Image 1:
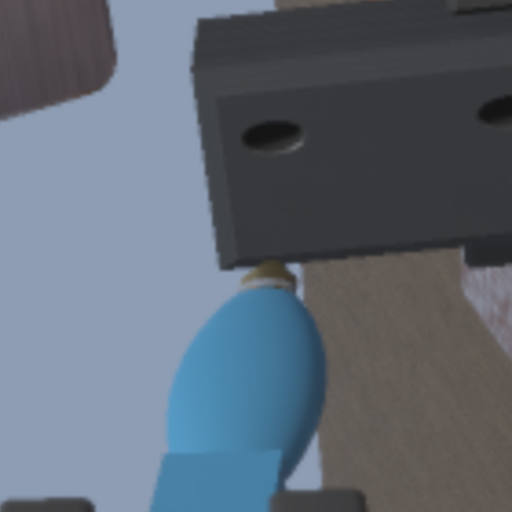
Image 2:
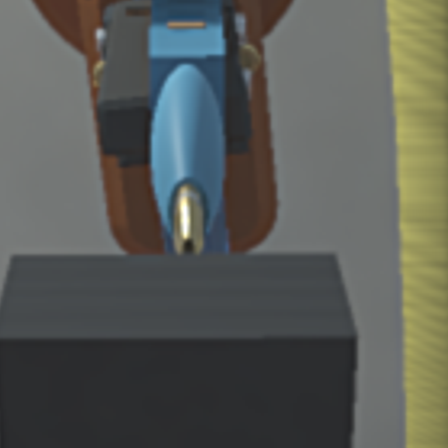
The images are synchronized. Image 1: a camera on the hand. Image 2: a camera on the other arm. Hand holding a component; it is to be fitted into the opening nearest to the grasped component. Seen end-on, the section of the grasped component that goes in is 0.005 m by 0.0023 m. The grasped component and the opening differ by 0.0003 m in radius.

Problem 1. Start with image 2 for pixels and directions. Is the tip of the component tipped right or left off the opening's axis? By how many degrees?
0°
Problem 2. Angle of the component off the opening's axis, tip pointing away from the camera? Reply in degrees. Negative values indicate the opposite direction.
5
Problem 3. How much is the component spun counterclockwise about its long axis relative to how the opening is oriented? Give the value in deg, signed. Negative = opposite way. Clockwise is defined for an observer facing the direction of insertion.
-1
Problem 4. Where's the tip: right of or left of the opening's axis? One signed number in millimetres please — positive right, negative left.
5
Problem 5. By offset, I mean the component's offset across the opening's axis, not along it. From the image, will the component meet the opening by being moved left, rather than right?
Yes
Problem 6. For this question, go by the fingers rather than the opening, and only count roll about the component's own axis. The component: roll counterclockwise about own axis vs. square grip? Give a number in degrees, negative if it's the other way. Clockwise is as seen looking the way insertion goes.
6
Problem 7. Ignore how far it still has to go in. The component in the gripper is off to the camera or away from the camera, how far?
To the camera, 1 mm.
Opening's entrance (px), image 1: [273, 137]
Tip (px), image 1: [272, 265]
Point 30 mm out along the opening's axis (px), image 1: [270, 288]
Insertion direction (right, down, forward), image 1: [0.04, -0.48, 0.87]
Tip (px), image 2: [188, 249]
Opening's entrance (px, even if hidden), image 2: [118, 340]
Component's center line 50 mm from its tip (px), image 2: [186, 46]
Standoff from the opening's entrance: 16 mm
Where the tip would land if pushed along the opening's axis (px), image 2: [191, 332]
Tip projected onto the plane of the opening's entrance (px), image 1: [273, 186]
